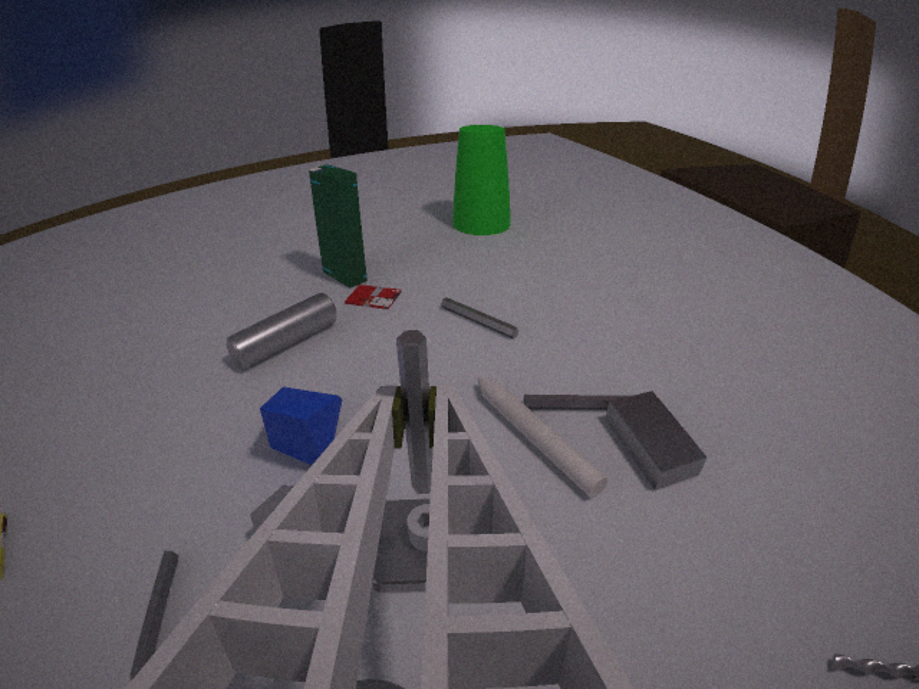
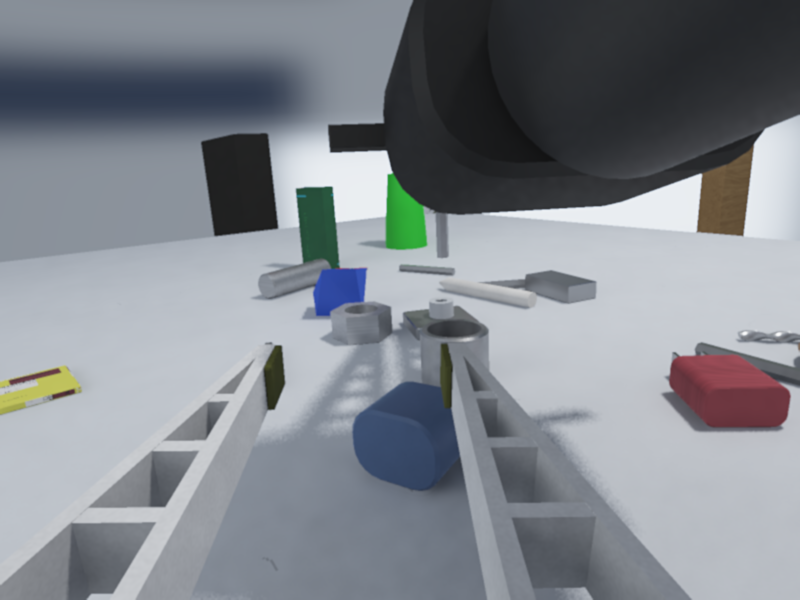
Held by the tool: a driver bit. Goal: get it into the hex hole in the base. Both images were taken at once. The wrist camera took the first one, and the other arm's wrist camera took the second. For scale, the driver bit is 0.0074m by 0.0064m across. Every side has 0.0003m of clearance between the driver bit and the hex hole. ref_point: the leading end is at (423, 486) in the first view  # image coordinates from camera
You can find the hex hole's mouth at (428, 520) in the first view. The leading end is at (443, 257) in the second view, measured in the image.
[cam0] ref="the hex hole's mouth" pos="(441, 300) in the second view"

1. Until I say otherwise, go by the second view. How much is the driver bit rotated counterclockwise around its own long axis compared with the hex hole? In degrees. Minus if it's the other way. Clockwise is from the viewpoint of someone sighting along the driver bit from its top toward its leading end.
-3
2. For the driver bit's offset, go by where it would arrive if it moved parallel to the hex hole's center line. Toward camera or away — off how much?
7 mm toward the camera.
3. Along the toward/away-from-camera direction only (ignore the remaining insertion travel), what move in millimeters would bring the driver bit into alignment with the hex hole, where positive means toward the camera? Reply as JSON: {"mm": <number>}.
{"mm": -7}
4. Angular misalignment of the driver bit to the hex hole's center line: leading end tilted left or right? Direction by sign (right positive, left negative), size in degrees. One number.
0
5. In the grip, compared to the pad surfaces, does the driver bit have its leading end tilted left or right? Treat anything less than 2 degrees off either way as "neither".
neither
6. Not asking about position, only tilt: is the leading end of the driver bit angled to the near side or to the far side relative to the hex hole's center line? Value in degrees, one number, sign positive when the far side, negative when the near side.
0
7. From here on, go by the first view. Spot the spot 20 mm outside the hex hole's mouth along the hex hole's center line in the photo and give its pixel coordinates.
(424, 485)
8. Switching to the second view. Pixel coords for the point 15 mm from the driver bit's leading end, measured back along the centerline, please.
(442, 232)
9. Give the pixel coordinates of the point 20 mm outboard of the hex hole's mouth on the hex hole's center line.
(440, 268)
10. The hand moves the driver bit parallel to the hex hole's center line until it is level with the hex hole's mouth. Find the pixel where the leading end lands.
(444, 303)
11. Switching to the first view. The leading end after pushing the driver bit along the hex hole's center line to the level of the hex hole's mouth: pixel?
(428, 536)
